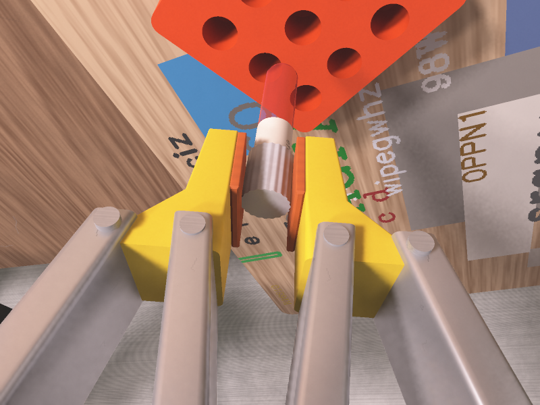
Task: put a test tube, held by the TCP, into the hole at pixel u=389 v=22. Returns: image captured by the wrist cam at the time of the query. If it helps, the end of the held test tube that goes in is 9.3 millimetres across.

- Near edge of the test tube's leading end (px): (279, 63)
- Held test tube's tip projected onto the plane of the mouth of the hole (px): (285, 26)
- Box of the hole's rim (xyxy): [370, 3, 409, 40]

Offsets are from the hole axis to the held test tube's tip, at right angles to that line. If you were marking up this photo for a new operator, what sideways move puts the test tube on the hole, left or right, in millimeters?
Right, 33.9 mm

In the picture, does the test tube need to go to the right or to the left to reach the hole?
It needs to go to the right.
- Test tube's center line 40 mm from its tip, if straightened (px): (276, 174)

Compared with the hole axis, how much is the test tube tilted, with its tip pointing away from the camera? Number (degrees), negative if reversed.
-3.5

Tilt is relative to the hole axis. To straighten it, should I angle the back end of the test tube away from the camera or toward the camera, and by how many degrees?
Toward the camera, 3.5 degrees
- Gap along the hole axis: 28.7 mm

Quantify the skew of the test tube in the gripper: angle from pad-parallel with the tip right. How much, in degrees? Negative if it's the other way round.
+2.4
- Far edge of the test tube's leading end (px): (284, 86)
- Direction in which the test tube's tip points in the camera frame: [0.10, -0.81, 0.58]

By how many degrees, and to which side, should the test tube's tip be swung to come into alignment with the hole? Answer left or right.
3.4 degrees, left

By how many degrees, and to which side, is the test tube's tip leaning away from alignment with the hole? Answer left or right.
3.4 degrees, right
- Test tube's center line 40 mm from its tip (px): (268, 182)
